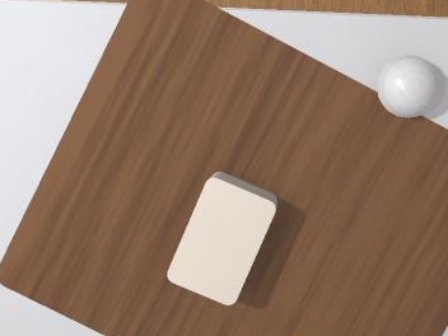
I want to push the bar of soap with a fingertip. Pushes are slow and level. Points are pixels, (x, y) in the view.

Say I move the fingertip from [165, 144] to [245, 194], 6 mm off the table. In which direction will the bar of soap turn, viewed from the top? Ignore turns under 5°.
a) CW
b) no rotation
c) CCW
a
